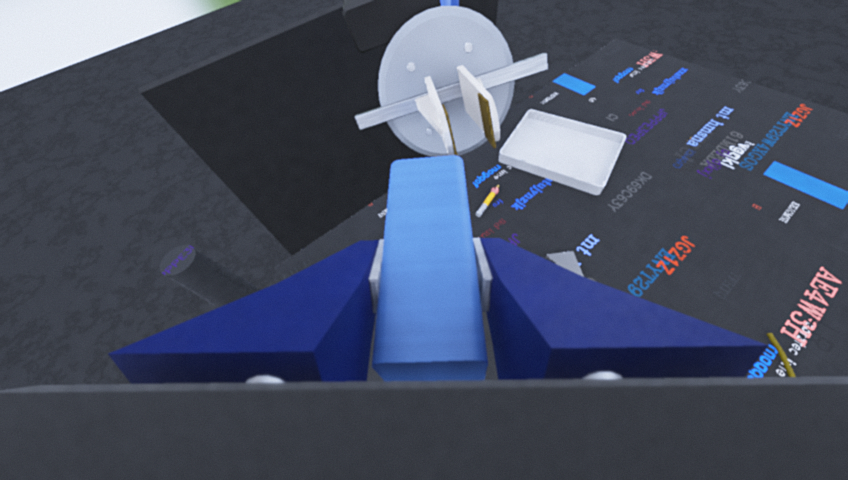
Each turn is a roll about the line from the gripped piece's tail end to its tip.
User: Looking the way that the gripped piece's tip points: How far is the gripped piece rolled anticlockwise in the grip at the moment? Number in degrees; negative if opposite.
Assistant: 4
